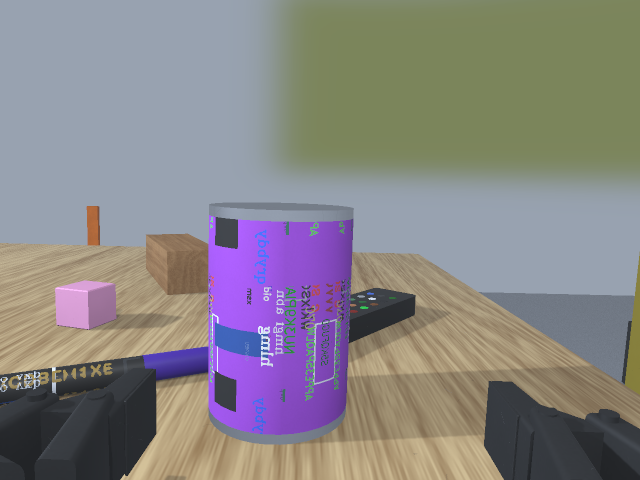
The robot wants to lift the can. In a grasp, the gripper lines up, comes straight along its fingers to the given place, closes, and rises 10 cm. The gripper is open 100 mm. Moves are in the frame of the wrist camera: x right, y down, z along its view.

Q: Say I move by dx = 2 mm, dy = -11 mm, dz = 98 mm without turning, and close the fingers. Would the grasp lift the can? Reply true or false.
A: false
